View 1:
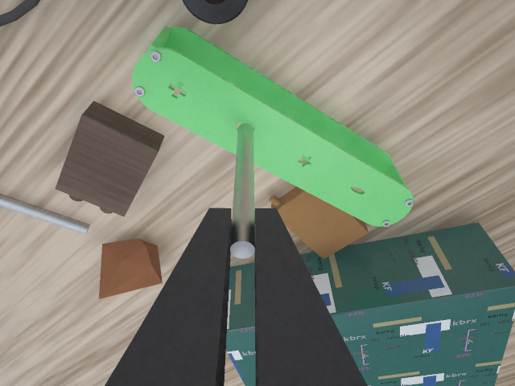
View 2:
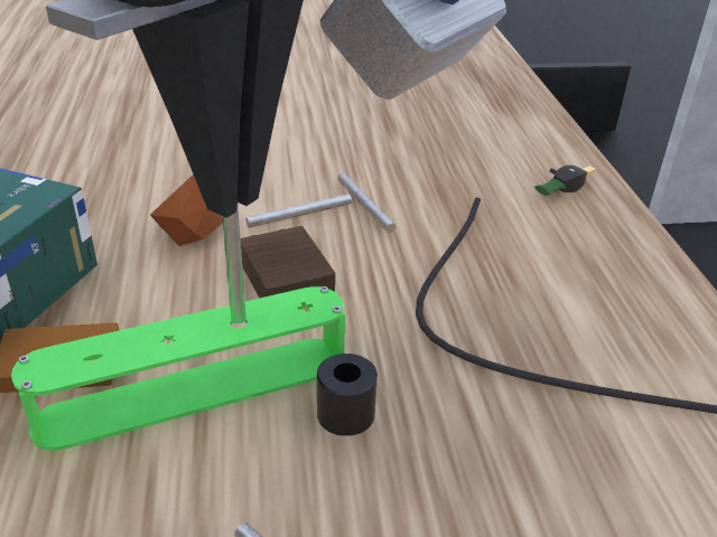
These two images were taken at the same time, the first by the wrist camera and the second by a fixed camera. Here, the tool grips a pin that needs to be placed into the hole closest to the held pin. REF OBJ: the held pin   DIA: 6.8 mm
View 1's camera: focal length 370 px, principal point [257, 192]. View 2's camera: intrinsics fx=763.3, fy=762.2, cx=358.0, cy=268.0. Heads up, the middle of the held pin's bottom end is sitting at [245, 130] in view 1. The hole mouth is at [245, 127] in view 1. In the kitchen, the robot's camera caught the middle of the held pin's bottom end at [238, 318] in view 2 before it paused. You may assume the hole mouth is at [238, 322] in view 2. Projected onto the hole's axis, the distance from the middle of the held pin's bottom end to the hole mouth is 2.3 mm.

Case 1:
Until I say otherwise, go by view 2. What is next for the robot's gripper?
It's lined up and straight, so push it straight in.
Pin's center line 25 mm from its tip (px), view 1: [244, 161]
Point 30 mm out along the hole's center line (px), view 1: [244, 165]
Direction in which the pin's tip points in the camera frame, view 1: [-0.01, -0.60, 0.80]
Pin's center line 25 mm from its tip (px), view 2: [234, 274]
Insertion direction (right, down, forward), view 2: [-0.03, 0.81, 0.58]
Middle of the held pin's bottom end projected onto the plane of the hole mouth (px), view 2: [238, 322]
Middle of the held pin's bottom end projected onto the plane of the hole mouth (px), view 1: [245, 127]
